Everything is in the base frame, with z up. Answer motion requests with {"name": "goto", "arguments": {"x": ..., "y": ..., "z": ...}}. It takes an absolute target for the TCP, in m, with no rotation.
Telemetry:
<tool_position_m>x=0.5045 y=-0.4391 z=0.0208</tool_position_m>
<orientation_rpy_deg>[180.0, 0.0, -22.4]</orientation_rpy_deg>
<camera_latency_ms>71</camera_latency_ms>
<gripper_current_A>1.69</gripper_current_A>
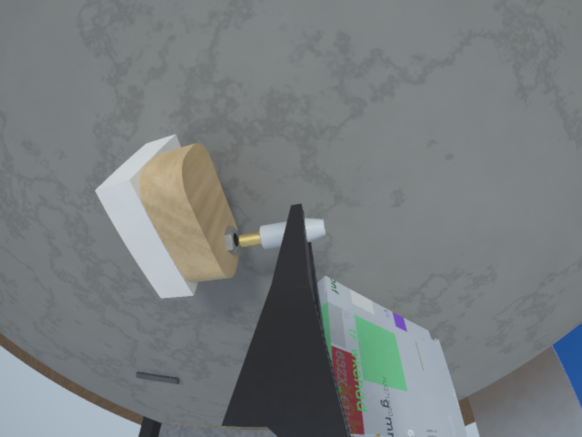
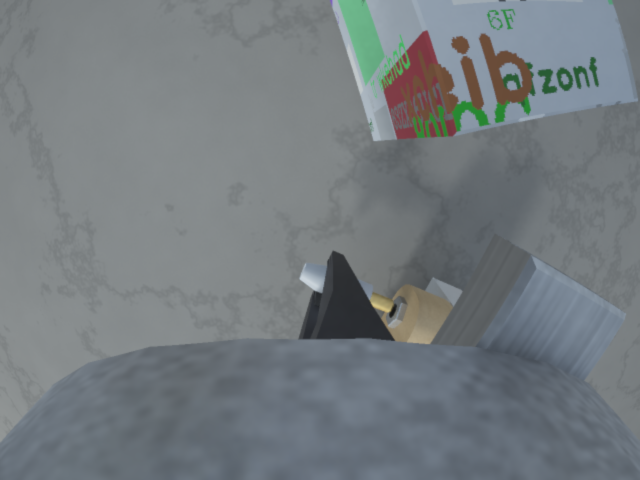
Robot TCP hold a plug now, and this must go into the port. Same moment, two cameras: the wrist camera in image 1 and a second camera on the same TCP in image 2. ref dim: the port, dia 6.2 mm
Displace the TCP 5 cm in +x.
{"name": "goto", "arguments": {"x": 0.5545, "y": -0.4391, "z": 0.0208}}
